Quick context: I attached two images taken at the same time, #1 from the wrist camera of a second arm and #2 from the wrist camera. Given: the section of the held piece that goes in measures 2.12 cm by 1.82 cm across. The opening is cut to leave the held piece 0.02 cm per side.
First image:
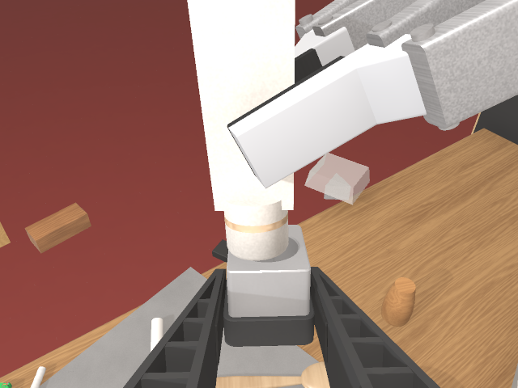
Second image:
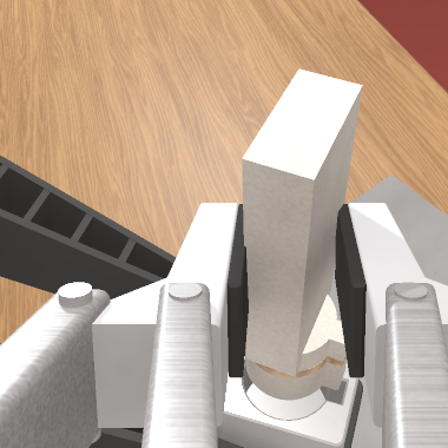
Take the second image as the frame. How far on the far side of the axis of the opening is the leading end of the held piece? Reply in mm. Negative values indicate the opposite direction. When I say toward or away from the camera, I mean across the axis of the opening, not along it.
2.8
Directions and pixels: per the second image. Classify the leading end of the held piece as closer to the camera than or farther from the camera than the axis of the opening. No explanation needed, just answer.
farther
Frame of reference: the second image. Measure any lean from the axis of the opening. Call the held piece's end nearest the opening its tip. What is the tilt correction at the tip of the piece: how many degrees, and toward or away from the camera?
2° away from the camera
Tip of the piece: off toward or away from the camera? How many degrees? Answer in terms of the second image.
Toward, 2°
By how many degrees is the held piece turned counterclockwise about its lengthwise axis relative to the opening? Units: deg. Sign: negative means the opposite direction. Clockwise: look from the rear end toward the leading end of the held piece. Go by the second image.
-5
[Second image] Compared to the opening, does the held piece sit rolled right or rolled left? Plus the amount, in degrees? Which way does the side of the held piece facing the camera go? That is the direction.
5° left
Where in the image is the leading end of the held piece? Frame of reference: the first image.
(258, 245)
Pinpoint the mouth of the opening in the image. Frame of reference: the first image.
(267, 245)
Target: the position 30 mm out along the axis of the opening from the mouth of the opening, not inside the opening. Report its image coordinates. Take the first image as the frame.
(266, 148)
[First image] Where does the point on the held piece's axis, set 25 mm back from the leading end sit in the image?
(253, 165)
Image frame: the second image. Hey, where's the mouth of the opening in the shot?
(287, 375)
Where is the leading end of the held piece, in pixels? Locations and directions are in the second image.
(287, 362)
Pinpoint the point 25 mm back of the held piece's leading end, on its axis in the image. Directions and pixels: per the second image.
(293, 288)
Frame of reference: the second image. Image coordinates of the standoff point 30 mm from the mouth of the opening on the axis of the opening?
(294, 290)
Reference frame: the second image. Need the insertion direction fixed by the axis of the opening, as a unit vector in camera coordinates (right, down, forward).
[-0.04, 0.76, 0.65]
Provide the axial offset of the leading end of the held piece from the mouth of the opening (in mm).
0.5
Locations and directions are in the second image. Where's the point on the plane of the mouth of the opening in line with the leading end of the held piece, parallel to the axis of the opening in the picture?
(287, 363)
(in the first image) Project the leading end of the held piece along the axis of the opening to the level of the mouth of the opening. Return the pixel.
(258, 246)
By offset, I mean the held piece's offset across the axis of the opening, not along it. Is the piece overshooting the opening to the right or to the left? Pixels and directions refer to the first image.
left
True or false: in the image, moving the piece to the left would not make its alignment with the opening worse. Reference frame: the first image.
False
